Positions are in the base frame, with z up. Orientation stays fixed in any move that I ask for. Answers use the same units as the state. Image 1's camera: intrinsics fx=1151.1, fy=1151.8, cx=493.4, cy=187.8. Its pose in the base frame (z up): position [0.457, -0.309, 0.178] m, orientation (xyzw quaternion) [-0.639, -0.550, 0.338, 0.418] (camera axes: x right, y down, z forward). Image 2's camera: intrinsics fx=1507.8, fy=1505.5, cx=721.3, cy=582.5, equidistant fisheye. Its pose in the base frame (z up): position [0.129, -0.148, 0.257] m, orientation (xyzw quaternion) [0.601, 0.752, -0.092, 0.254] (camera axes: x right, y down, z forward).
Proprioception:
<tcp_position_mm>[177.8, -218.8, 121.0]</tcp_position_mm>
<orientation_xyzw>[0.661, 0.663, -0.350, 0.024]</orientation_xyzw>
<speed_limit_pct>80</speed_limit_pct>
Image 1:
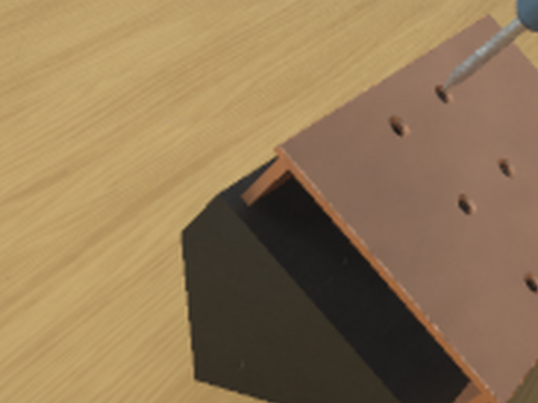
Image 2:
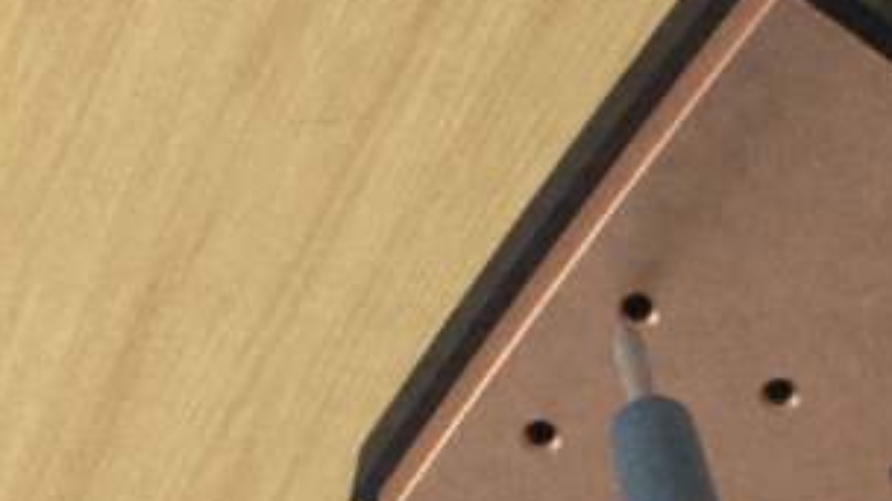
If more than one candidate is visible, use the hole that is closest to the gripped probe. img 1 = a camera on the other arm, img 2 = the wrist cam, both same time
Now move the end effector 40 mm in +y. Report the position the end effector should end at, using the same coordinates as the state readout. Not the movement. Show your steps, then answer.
Now at [177.8, -218.8, 121.0]
Move by [0.0, 40.0, 0.0]
x: 177.8 + 0.0 = 177.8
y: -218.8 + 40.0 = -178.8
z: 121.0 + 0.0 = 121.0
Final answer: [177.8, -178.8, 121.0]
